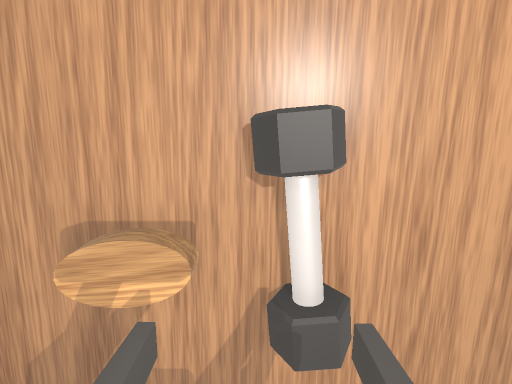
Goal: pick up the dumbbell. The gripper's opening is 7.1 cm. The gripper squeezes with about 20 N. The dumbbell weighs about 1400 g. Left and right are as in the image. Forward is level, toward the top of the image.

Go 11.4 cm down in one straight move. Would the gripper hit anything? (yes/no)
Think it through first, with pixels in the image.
Path of the gripper's tip: [254, 340] to [255, 235]
Height above the table: 14.4 cm to 3.0 cm
After 10.5 cm, a finger hits the dumbbell at [307, 250].
Answer: yes
